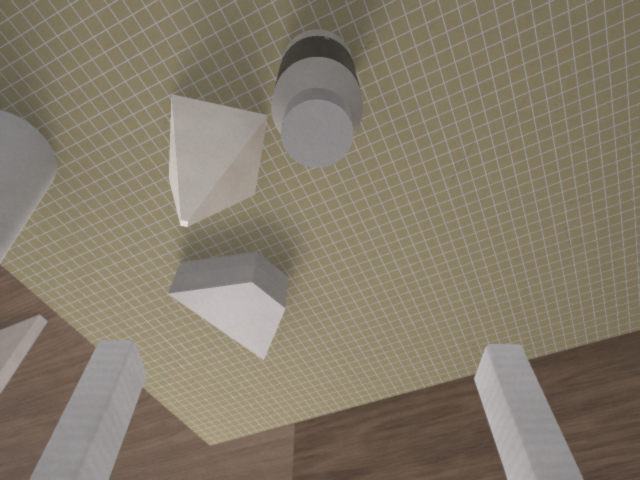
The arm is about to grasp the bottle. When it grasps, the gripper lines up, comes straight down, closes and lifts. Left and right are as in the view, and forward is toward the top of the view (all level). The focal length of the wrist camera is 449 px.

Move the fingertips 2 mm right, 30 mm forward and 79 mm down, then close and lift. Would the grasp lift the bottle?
No.

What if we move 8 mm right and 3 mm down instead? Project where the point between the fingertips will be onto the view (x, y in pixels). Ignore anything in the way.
(341, 351)

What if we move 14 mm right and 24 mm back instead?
(356, 408)

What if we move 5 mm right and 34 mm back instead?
(327, 426)

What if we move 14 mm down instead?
(312, 324)

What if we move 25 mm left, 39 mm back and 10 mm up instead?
(233, 466)

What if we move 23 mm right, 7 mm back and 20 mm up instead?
(402, 442)

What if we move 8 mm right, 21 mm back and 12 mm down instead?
(338, 372)

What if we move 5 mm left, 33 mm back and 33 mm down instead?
(300, 344)
